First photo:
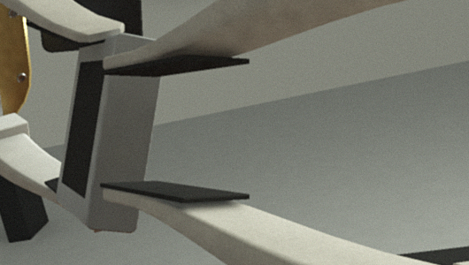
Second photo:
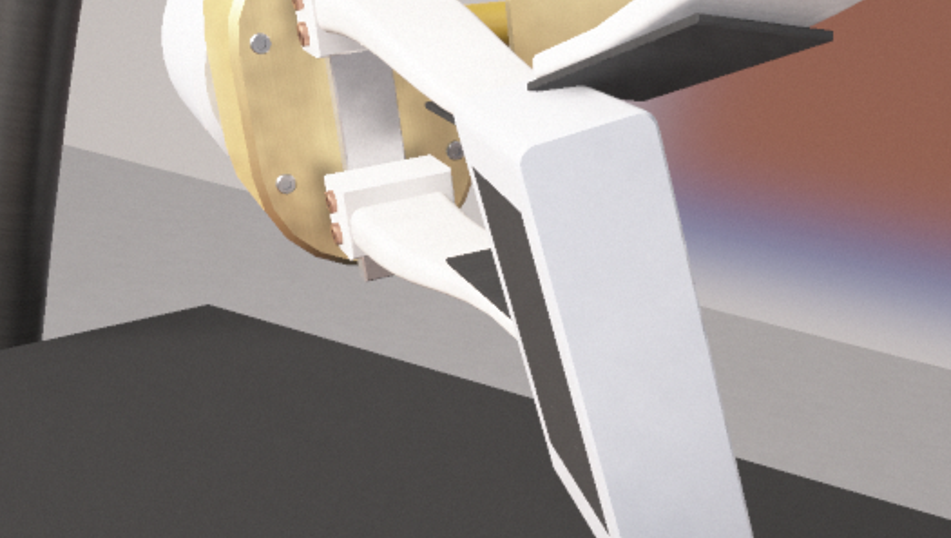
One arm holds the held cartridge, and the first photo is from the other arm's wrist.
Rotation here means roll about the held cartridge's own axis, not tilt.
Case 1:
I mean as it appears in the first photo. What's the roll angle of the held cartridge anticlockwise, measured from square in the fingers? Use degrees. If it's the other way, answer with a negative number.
-19
